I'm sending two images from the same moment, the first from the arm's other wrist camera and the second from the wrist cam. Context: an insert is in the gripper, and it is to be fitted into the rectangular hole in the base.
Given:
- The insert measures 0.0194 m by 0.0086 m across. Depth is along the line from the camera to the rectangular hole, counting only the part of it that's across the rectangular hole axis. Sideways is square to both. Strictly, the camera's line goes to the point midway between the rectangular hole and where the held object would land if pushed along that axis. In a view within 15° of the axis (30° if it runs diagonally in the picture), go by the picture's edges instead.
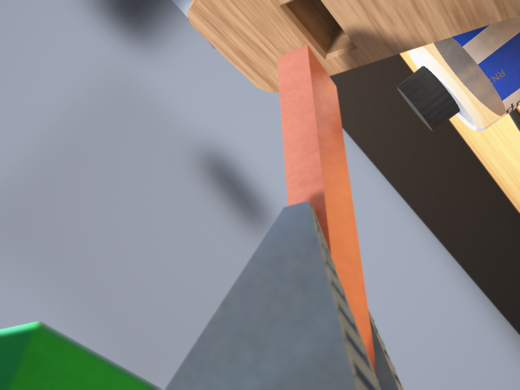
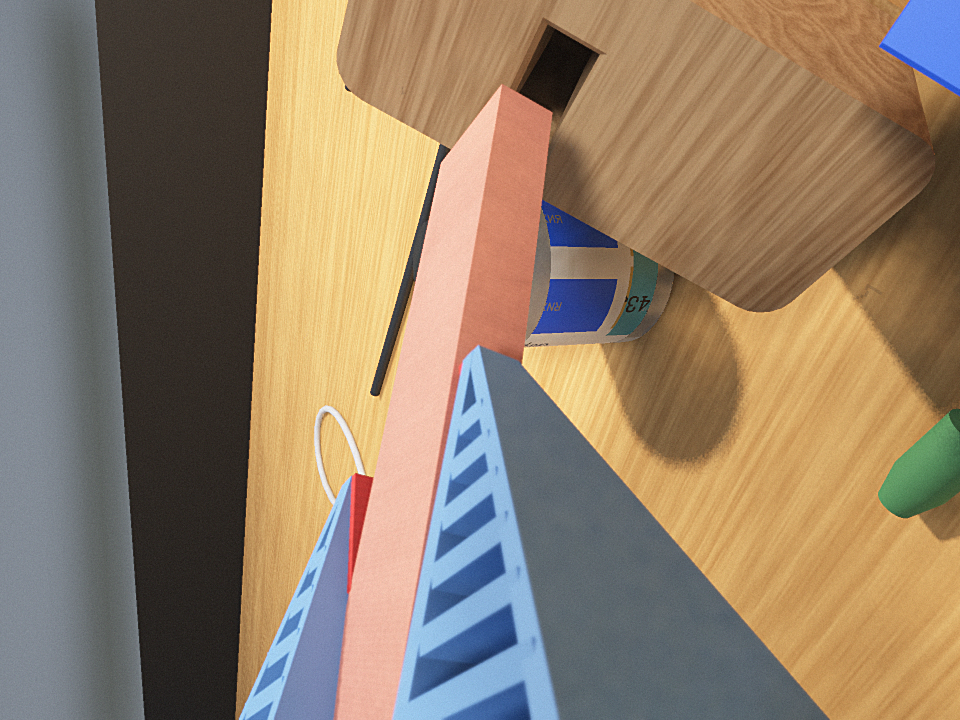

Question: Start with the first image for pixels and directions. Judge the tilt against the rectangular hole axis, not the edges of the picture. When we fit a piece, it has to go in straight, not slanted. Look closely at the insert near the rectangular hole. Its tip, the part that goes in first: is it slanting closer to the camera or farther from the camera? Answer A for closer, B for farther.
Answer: B

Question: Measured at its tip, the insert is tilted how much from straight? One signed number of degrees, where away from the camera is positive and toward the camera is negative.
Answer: +3°

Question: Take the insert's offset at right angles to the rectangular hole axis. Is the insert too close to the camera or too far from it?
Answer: Too far

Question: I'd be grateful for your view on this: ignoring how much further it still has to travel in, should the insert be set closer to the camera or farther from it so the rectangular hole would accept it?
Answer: closer

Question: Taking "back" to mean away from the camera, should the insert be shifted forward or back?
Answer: forward

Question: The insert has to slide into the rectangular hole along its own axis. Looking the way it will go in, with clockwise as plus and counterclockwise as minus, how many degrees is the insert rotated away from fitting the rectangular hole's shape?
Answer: +11°

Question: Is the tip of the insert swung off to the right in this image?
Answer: No.
